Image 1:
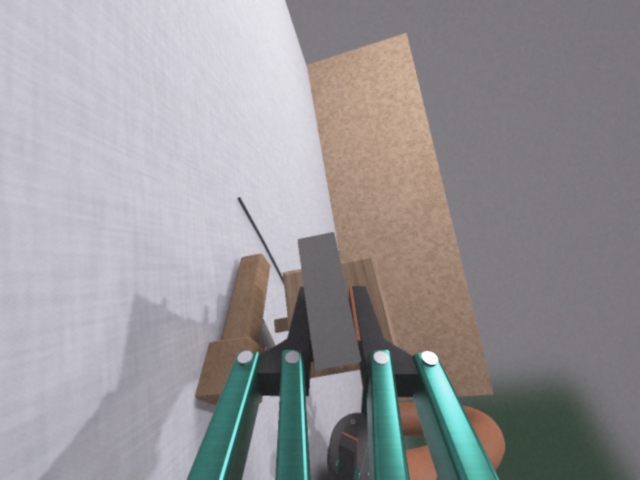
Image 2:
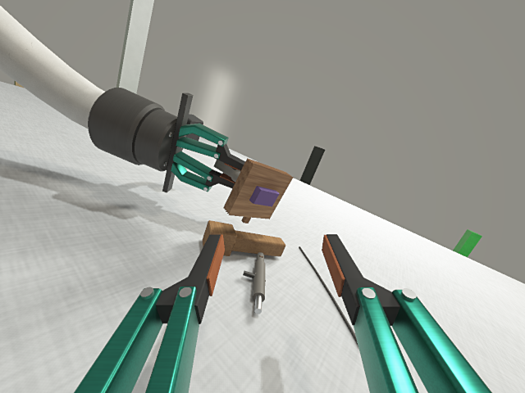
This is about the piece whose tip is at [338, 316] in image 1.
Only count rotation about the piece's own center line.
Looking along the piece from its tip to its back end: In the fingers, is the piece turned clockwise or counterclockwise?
Clockwise
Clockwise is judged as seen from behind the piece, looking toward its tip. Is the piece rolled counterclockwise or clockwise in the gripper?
Counterclockwise
